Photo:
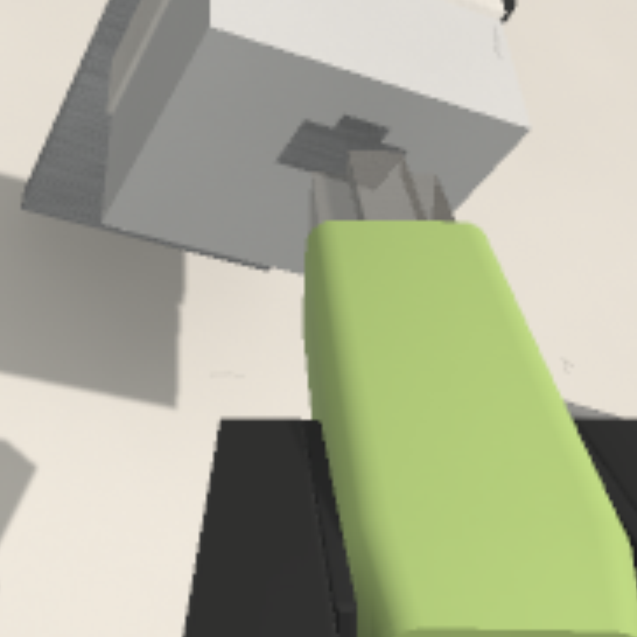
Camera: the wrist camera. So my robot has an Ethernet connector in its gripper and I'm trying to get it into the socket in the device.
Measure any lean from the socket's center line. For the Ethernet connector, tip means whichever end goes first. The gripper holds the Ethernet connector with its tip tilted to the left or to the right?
The tip is tilted to the left.

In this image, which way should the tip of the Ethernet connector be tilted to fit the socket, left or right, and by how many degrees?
Right, 3.0 degrees

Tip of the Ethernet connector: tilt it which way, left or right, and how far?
3.0° to the right

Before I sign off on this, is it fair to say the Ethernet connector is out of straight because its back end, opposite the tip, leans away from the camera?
No

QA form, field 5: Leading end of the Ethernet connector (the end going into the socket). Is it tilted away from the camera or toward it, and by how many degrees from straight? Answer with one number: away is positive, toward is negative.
24.6°

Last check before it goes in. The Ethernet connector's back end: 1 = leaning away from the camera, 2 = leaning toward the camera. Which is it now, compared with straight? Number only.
2

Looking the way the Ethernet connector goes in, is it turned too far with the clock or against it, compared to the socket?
Against it

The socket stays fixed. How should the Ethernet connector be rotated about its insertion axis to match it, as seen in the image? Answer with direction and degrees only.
clockwise 22.9 degrees

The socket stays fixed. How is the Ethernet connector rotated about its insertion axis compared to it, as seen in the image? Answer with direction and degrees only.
counterclockwise 22.9 degrees

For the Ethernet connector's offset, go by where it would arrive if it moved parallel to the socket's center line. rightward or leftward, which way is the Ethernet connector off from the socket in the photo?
rightward

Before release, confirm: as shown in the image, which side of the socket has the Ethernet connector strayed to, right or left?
Right

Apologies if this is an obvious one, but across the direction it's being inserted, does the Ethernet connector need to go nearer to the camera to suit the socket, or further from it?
further

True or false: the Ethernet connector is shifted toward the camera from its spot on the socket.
True
